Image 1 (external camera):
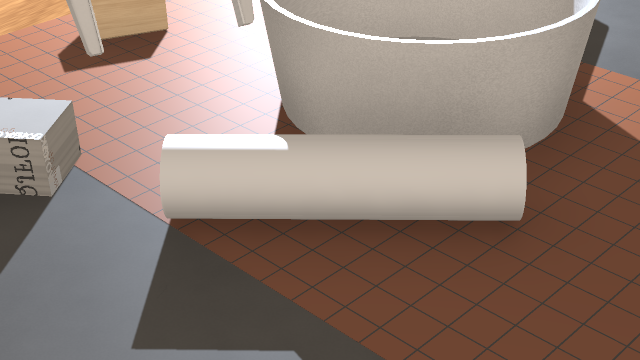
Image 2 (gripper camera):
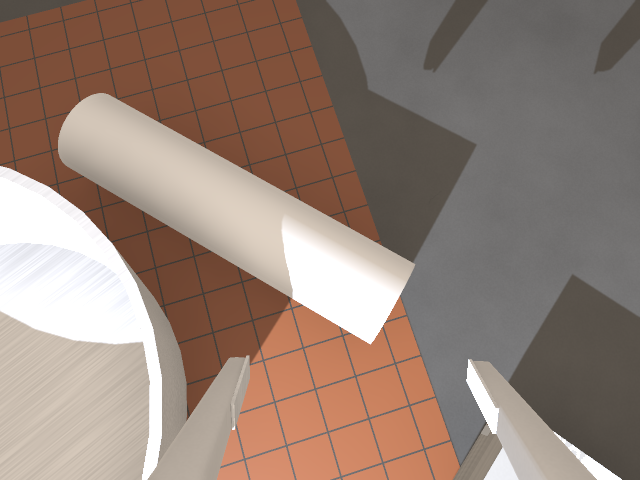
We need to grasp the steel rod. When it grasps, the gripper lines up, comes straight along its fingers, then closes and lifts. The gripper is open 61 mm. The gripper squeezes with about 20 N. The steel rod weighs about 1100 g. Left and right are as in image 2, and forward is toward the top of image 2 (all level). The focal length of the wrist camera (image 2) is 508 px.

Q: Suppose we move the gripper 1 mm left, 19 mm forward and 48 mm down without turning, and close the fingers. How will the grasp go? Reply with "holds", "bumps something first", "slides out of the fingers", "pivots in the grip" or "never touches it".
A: slides out of the fingers

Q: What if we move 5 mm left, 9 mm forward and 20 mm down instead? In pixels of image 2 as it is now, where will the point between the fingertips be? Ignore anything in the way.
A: (337, 340)

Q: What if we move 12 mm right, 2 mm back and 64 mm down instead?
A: (377, 374)

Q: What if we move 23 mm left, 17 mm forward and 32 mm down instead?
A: (286, 320)
